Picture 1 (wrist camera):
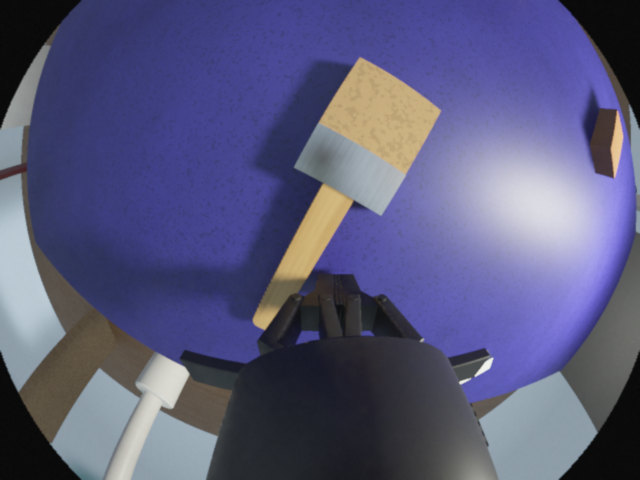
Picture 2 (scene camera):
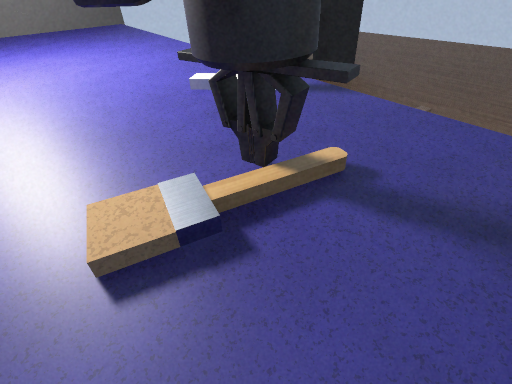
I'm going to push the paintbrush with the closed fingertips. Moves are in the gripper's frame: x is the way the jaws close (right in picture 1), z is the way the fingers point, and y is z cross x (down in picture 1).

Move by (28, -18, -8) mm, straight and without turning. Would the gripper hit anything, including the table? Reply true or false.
false

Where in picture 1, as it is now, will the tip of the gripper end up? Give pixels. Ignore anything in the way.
(385, 267)

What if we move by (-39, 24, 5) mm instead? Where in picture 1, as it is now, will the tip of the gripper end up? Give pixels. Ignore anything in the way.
(280, 306)

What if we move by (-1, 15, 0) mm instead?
(332, 303)
